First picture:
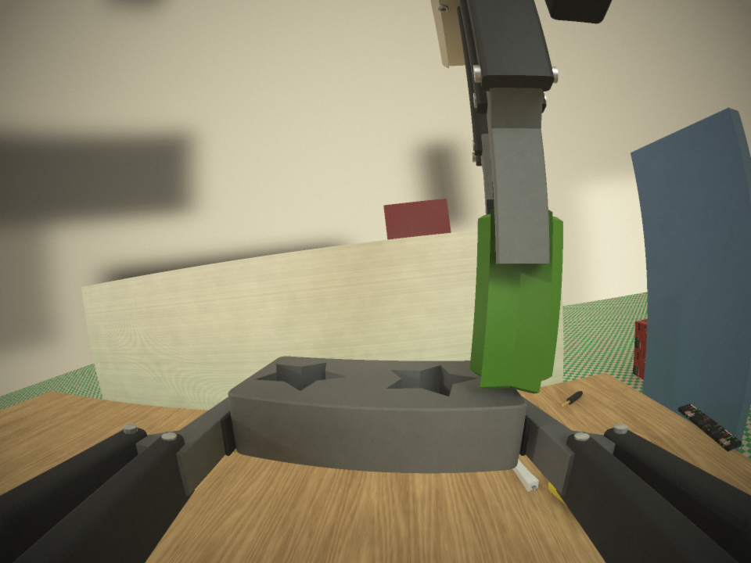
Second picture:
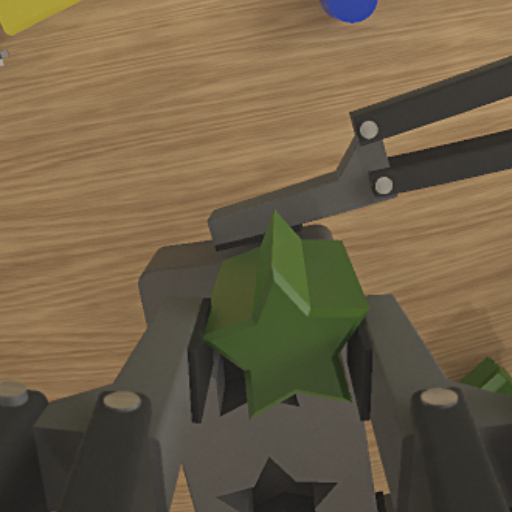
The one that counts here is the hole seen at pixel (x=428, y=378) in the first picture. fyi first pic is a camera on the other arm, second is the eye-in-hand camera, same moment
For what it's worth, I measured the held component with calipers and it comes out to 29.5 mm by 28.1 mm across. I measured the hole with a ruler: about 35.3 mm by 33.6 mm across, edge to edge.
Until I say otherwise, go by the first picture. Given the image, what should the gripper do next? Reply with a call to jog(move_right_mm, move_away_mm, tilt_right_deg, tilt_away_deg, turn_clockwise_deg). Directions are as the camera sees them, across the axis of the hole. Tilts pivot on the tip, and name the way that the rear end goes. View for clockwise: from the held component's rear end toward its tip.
jog(-28.7, 8.9, -2, 0, 1)

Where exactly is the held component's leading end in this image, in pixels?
(510, 380)

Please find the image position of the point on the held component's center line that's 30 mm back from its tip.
(518, 290)

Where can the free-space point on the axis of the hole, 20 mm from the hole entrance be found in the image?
(430, 325)

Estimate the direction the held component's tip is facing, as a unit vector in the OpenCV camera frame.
[-0.03, 1.00, 0.05]

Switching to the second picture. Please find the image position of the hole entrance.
(249, 365)

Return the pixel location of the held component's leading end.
(285, 268)

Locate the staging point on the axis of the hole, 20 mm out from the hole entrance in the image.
(246, 400)

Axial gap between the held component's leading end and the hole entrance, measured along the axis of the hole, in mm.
3.4 mm

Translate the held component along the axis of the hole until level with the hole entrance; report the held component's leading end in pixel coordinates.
(285, 264)

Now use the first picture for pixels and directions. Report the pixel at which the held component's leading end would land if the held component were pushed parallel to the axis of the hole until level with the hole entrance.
(509, 390)
